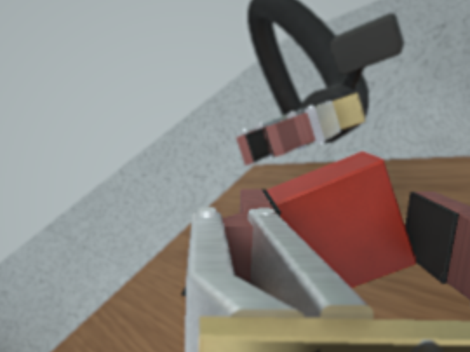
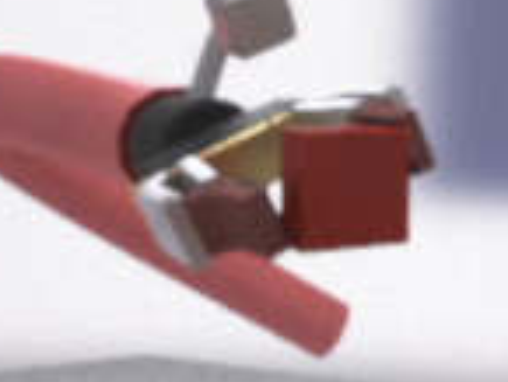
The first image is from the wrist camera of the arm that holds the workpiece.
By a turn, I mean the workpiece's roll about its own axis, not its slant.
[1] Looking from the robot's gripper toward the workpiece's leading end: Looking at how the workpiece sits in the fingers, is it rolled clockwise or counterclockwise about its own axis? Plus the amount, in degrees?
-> 24 deg counterclockwise

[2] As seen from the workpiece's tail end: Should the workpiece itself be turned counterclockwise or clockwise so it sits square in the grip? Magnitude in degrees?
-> 24 deg clockwise

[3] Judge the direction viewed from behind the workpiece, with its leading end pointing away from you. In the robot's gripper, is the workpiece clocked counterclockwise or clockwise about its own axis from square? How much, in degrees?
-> 24 deg counterclockwise

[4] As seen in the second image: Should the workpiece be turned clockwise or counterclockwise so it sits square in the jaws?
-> Counterclockwise
